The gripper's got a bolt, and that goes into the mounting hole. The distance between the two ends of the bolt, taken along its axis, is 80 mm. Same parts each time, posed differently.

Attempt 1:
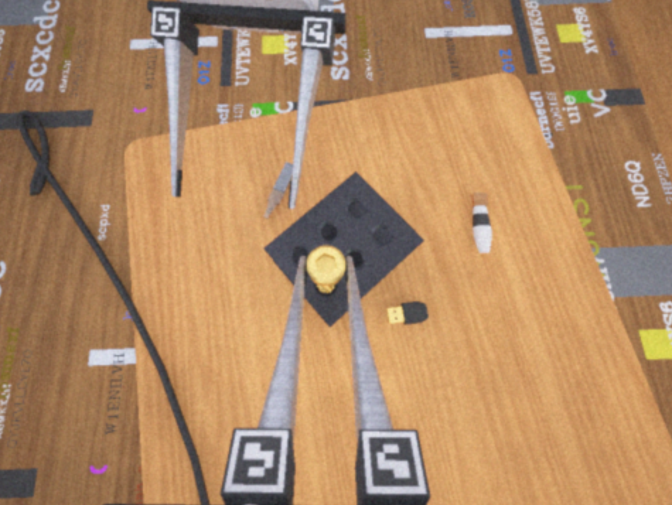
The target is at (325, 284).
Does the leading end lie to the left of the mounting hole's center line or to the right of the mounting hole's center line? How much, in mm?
0.0 mm
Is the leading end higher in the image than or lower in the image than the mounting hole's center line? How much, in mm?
0.0 mm
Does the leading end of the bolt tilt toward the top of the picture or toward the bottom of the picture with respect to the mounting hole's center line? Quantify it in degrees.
0 deg
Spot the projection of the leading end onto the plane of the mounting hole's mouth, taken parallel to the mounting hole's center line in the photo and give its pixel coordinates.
(325, 284)

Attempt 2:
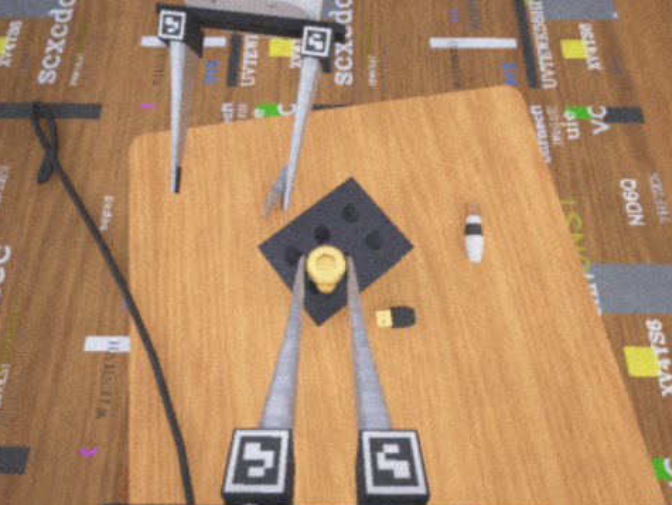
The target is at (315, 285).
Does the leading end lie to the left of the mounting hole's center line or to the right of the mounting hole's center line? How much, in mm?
7.4 mm right
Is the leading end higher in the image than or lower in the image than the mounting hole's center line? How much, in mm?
0.5 mm lower
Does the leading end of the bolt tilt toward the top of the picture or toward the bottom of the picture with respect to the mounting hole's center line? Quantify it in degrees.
0 deg
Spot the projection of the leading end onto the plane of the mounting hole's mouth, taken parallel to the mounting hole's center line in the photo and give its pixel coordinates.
(325, 285)

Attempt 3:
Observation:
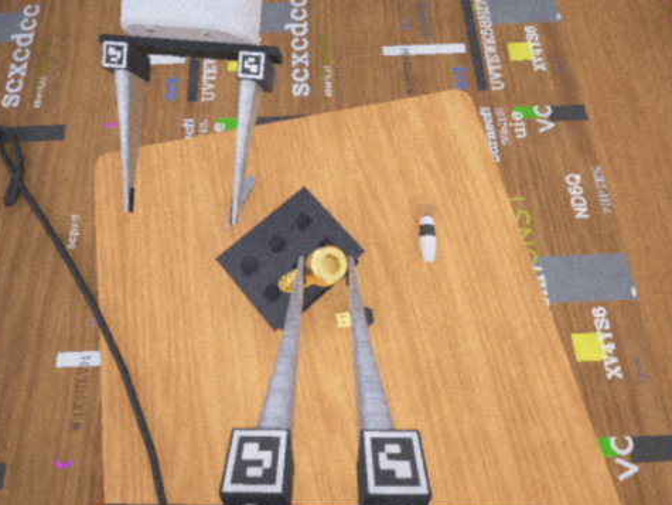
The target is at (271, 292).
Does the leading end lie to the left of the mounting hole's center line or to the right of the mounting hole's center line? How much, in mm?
14.2 mm right
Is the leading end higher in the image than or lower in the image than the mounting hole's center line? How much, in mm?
2.9 mm higher
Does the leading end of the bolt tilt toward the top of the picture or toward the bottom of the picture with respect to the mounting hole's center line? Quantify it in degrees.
0 deg
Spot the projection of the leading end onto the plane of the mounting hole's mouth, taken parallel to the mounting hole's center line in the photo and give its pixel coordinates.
(290, 288)

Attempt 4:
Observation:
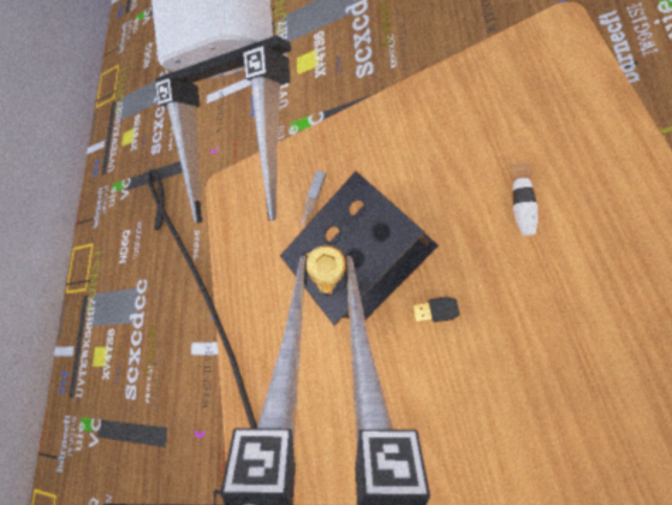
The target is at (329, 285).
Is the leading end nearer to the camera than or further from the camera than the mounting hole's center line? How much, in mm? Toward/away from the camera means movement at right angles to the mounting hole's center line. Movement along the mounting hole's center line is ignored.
4.7 mm nearer
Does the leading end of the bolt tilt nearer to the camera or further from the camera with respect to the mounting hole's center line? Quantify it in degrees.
27 deg further
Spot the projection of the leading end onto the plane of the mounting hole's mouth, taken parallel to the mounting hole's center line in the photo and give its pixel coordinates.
(335, 286)

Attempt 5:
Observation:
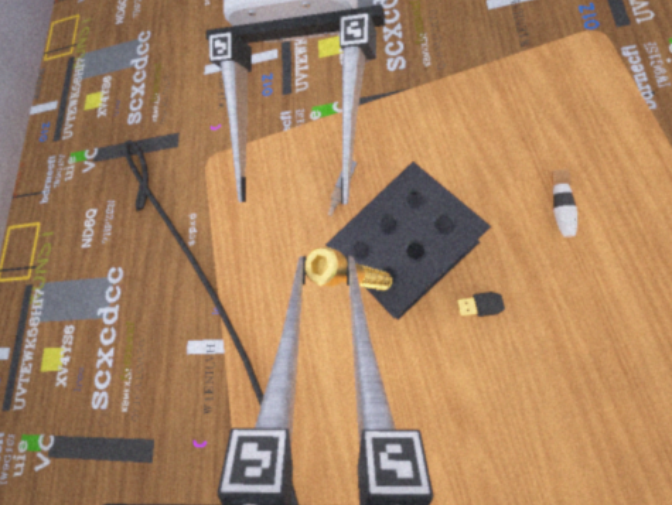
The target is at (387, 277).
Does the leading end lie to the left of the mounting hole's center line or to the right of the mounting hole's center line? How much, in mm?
1.6 mm left
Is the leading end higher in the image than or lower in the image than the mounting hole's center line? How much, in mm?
4.4 mm lower
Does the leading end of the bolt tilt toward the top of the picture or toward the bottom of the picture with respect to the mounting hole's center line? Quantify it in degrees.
0 deg
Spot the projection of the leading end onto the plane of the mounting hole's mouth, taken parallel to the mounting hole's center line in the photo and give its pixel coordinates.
(385, 283)

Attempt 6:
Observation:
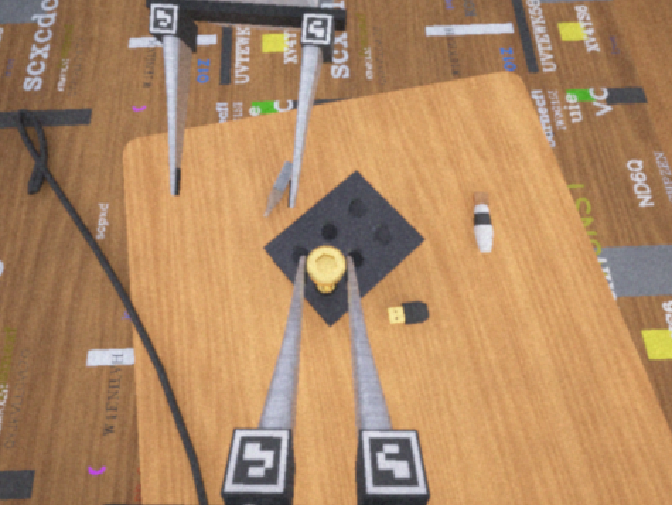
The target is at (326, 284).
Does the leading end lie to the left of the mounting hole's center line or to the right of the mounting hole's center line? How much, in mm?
0.1 mm left
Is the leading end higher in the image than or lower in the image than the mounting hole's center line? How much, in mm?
0.0 mm
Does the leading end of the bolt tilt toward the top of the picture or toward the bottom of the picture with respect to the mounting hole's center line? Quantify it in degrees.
0 deg
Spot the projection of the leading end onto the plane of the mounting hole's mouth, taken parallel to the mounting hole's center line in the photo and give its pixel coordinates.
(325, 284)

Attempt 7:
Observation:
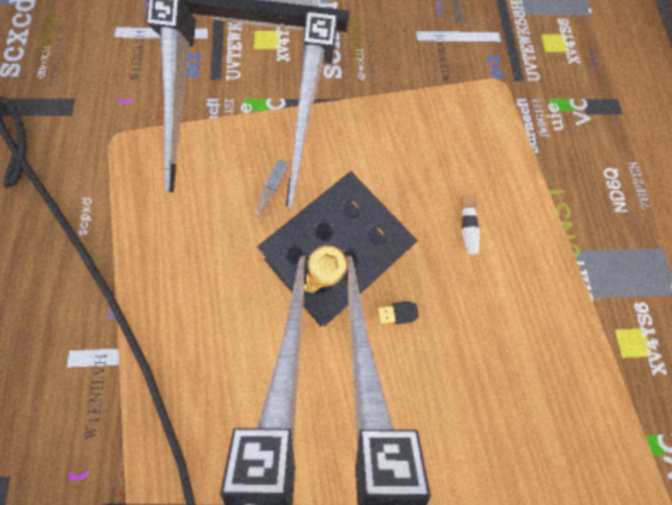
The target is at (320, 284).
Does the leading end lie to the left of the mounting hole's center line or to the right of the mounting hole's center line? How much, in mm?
6.6 mm left
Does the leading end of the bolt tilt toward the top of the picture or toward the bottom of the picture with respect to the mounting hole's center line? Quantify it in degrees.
0 deg
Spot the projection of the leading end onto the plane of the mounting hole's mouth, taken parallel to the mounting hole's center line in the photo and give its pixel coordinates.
(310, 284)

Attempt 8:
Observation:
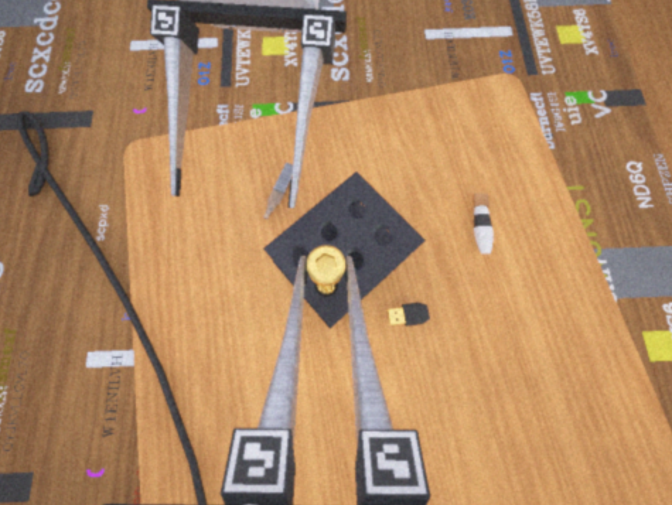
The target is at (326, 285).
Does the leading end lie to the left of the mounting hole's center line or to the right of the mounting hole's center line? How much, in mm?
0.0 mm
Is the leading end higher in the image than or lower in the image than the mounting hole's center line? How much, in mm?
0.0 mm
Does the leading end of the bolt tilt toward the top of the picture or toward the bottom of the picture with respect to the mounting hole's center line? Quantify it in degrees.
0 deg
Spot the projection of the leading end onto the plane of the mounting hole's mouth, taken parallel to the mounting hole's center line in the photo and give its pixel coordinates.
(326, 285)
